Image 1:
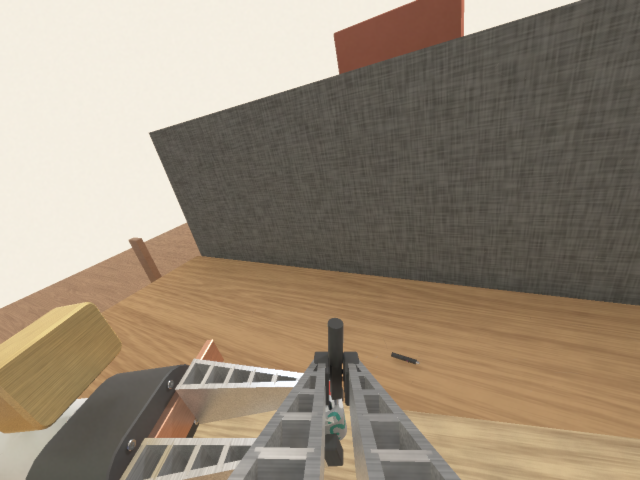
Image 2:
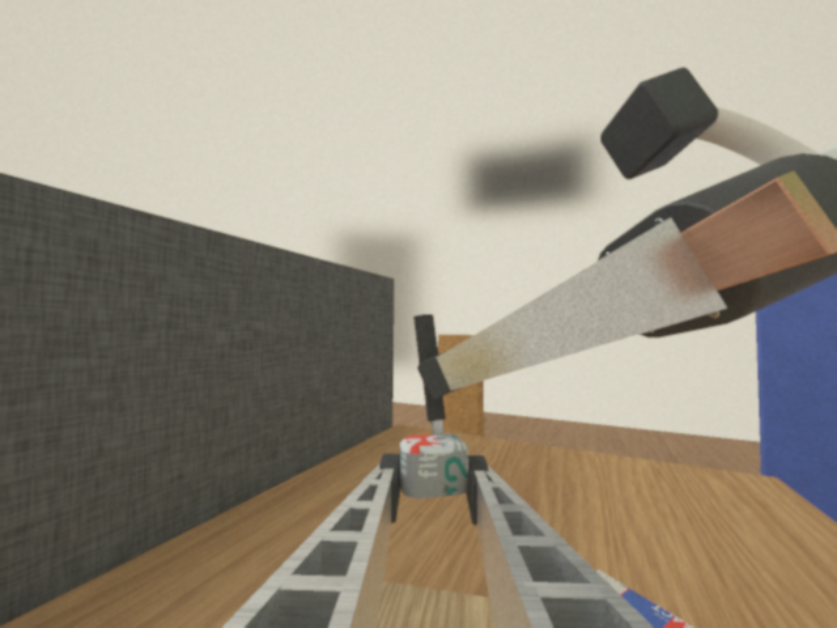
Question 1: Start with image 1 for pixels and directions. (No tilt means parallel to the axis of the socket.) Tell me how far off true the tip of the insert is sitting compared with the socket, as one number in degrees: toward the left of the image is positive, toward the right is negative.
9°

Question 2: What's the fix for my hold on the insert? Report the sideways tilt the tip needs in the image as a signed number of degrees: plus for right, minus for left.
9°

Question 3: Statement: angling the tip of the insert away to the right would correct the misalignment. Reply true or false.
true

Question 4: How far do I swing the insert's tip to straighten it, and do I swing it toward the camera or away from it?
5°, away from the camera

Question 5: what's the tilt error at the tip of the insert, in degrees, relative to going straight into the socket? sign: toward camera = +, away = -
+5°

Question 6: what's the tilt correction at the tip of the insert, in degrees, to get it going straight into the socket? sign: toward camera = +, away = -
-5°

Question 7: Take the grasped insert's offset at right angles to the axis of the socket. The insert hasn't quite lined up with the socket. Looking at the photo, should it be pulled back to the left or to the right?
It should be pulled back to the left.

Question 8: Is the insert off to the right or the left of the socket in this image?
The right

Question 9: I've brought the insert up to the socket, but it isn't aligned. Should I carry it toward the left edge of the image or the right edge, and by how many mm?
The left edge, 3 mm

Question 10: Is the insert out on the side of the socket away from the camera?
Yes

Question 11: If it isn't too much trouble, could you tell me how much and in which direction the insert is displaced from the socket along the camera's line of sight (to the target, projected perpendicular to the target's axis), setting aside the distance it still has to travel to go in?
1 mm away from the camera
